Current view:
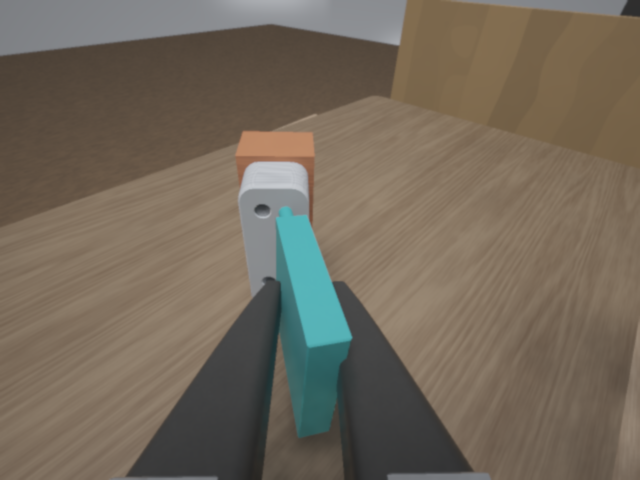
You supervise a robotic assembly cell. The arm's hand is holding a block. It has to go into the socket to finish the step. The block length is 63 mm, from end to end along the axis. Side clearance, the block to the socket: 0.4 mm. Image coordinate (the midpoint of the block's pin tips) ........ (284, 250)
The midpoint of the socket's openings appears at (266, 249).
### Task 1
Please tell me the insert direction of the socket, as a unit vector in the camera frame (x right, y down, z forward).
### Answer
[-0.05, -0.64, 0.77]

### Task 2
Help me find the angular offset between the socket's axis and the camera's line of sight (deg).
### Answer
42

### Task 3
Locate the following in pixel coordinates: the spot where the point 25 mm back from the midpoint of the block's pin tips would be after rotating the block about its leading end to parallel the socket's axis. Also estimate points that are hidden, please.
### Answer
(282, 296)

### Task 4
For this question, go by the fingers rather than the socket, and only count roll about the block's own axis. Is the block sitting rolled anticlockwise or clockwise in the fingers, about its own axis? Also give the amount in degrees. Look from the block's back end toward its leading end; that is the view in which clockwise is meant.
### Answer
3° clockwise

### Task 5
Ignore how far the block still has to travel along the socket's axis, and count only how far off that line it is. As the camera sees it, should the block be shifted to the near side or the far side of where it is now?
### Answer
the far side

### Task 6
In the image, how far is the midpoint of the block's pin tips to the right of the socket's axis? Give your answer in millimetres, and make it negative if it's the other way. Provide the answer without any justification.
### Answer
+8

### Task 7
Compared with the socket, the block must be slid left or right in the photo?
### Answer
Left

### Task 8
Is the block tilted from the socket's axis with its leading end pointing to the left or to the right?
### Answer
left

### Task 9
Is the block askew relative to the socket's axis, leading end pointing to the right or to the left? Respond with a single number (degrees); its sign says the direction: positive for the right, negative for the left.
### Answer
-11

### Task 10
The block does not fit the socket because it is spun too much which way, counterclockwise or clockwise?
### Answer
clockwise

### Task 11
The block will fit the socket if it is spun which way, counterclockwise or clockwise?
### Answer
counterclockwise

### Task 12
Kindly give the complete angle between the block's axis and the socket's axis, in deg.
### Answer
11

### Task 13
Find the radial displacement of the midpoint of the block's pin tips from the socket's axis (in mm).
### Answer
8
